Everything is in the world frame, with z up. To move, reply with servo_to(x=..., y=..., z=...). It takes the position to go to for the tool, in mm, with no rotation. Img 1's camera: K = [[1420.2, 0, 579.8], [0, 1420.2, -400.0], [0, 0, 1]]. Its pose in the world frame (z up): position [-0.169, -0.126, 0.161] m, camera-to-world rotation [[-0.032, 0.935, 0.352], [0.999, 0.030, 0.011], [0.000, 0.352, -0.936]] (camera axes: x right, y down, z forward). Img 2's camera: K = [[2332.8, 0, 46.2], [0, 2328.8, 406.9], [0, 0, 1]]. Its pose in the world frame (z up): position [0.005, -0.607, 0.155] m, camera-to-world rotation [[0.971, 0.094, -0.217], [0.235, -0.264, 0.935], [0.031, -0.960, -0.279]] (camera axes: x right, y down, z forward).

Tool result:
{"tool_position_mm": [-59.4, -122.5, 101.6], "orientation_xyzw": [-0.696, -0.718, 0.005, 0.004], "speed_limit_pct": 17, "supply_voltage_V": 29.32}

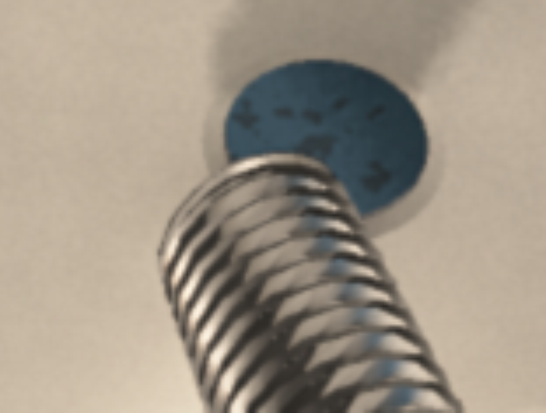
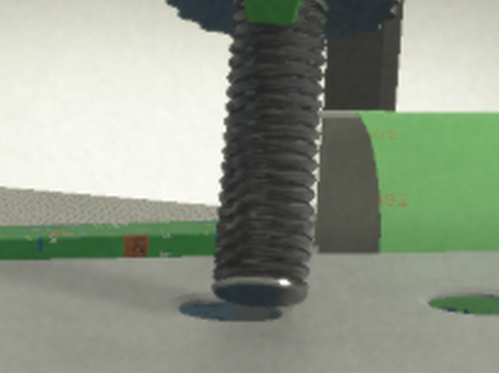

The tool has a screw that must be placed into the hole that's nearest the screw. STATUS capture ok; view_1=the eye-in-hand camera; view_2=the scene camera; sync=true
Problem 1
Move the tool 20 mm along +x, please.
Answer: servo_to(x=-39.4, y=-122.5, z=101.6)

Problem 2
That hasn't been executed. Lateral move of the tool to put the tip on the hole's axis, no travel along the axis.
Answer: servo_to(x=-66.1, y=-115.8, z=101.6)
